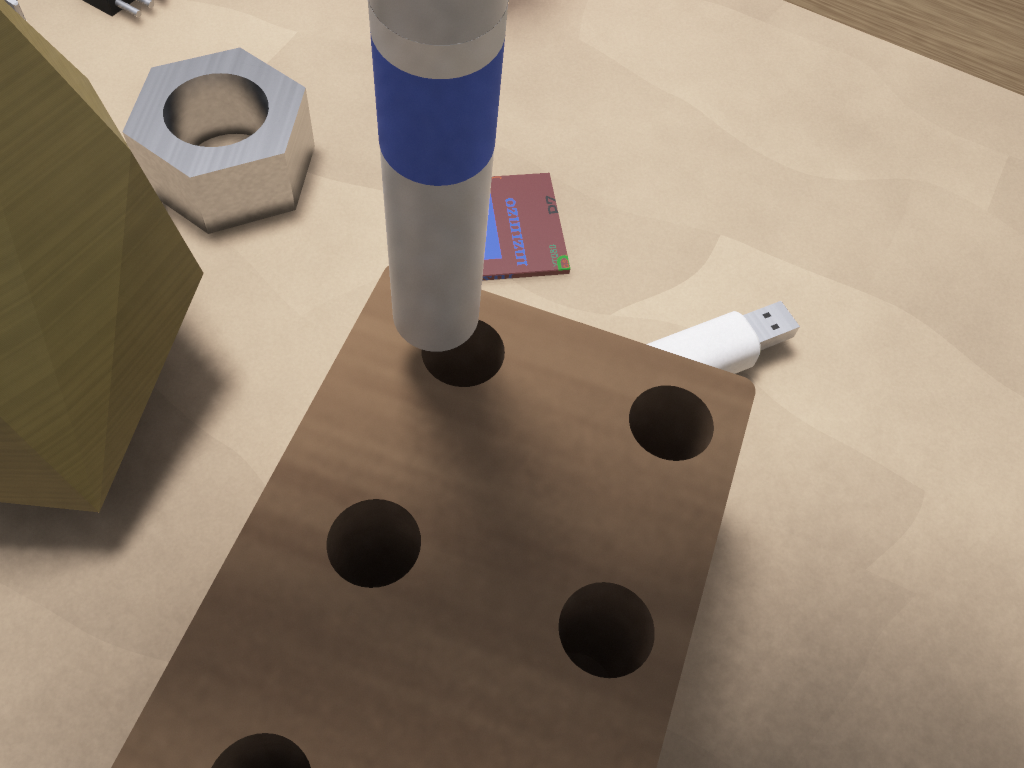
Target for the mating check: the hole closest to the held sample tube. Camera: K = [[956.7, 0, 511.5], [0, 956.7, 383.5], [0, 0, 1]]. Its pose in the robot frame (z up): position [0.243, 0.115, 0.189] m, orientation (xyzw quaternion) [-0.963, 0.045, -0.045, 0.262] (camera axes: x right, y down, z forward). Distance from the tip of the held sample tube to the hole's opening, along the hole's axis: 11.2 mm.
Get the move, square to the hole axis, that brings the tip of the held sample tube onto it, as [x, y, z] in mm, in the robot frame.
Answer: [4.8, -0.2, 0.0]

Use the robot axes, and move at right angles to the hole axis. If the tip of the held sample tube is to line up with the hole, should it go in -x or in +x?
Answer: +x

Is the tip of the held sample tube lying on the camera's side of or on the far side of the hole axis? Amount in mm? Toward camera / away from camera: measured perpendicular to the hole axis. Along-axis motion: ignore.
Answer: Camera's side, 0.2 mm

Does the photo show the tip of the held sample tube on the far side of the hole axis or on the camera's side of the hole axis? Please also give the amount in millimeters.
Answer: Camera's side, 0.2 mm

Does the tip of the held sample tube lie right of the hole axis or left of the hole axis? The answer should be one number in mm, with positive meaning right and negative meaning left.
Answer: -4.8

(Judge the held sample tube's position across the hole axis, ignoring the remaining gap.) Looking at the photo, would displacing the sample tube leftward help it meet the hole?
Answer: No

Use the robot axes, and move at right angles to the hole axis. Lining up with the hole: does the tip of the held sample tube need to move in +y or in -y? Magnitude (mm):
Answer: -y, 0.2 mm

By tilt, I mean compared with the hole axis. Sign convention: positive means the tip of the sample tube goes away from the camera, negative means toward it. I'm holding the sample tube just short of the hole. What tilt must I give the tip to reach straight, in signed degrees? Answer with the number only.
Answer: -6

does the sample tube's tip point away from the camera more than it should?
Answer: yes

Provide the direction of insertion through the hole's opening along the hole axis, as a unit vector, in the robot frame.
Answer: [0.00, 0.00, -1.00]

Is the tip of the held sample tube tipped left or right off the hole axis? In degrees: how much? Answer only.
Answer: Left, 1°

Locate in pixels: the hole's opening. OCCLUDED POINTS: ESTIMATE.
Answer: [463, 351]

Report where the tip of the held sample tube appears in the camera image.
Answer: [435, 315]

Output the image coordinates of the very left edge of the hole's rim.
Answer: [421, 350]

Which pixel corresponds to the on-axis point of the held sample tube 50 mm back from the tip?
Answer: [437, 118]

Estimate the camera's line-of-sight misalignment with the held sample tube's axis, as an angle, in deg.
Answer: 29°

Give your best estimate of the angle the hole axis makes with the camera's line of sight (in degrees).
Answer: 33°

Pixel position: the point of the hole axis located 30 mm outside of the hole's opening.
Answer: [467, 245]

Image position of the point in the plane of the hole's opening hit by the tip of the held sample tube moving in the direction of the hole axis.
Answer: [436, 351]

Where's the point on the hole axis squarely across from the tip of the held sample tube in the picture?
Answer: [464, 315]
